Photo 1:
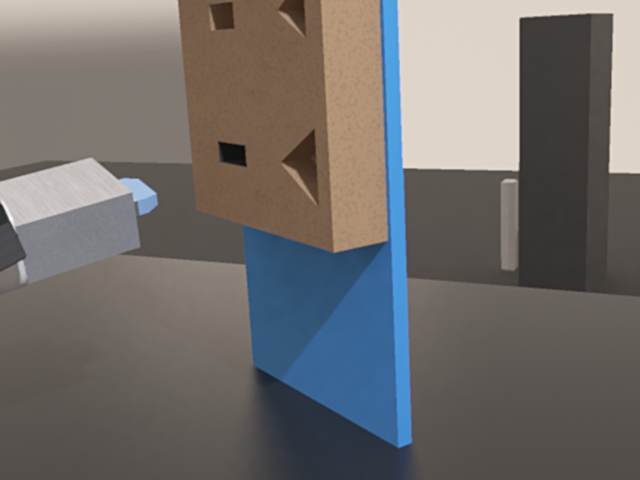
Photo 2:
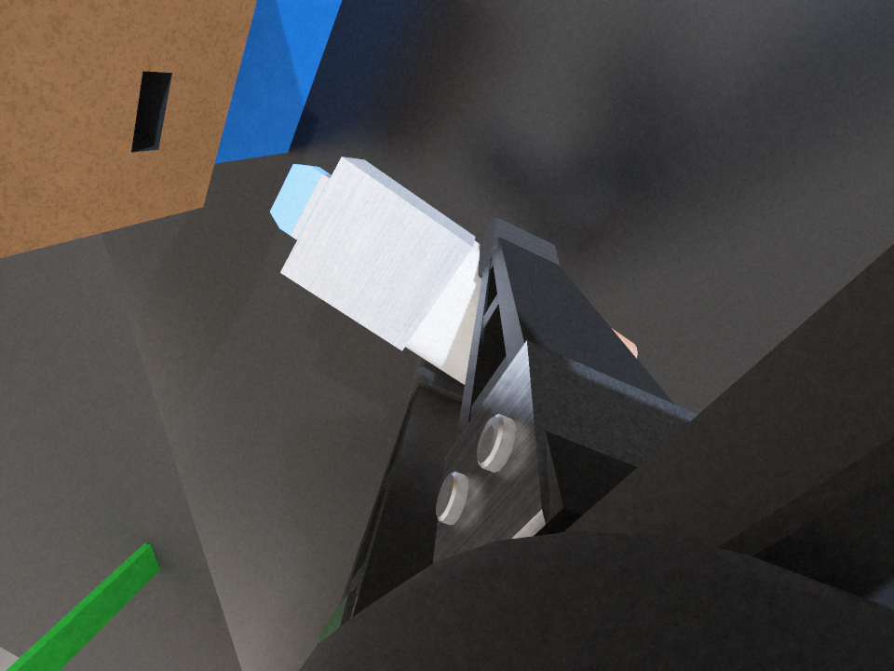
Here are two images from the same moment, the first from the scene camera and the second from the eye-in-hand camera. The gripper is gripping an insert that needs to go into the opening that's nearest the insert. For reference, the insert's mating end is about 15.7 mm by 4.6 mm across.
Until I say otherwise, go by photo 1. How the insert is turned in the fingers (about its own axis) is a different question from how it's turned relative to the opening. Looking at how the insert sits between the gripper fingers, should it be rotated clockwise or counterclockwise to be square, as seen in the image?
Counterclockwise
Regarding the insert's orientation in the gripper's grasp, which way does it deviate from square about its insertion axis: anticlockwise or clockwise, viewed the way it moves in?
Clockwise
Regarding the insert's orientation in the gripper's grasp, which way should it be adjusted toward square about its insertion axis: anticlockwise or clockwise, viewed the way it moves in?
Anticlockwise
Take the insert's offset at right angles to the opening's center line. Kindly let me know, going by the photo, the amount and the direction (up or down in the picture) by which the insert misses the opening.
Down, 7.5 mm
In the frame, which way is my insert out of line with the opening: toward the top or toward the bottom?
bottom
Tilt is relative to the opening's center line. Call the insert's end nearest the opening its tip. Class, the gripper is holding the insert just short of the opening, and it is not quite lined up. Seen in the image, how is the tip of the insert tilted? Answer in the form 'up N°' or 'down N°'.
up 8°
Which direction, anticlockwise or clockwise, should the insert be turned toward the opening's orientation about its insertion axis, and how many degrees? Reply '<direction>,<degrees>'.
anticlockwise,15
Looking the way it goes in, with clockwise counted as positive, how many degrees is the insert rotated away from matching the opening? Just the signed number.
+15
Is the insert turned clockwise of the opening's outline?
Yes.
